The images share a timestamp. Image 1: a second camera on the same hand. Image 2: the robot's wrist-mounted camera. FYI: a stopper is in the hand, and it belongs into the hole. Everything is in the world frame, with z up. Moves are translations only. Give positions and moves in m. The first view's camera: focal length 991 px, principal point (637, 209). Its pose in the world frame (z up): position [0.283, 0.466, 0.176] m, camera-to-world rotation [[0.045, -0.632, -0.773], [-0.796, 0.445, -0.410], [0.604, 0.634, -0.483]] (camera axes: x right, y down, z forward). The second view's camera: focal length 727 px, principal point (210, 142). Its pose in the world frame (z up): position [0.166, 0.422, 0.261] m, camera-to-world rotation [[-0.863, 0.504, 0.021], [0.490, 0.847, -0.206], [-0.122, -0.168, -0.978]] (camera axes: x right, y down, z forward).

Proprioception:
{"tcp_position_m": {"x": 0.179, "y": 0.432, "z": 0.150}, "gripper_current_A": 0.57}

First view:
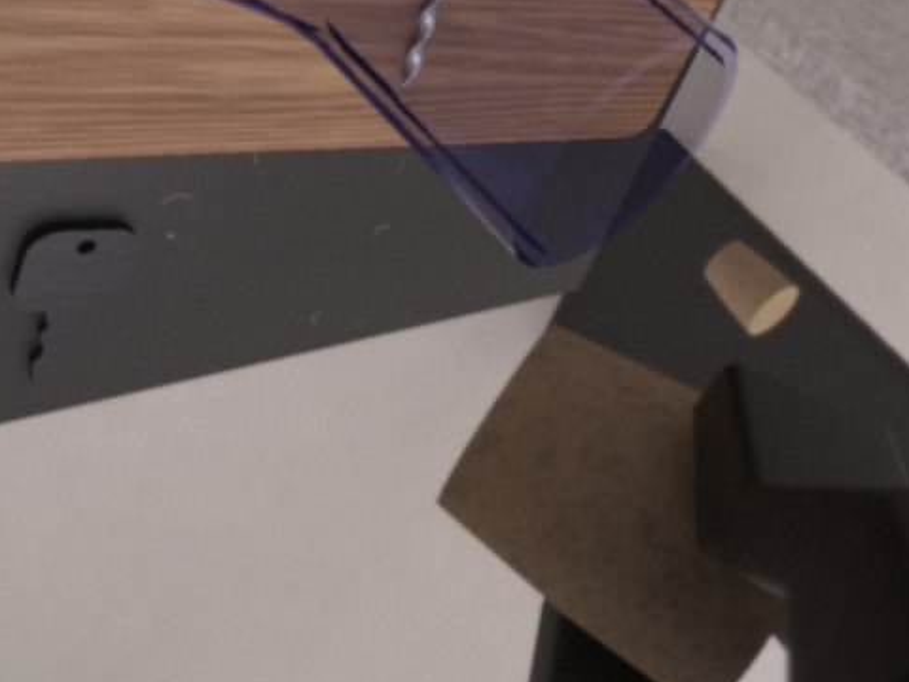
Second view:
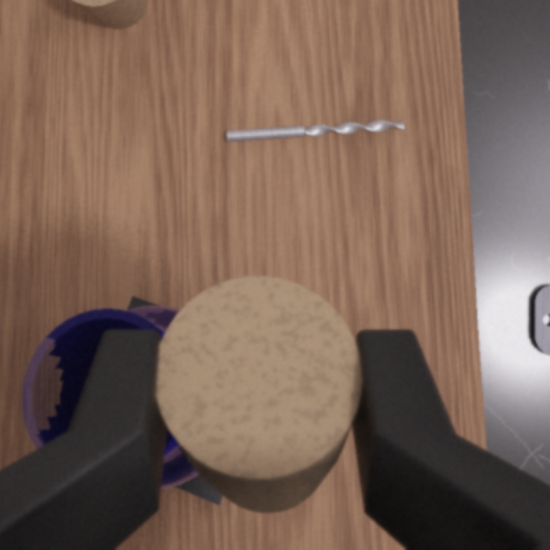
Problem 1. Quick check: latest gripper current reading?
0.57 A
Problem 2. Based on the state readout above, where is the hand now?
{"x": 0.179, "y": 0.432, "z": 0.150}
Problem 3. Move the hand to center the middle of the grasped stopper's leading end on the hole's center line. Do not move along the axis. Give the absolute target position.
{"x": 0.201, "y": 0.411, "z": 0.150}
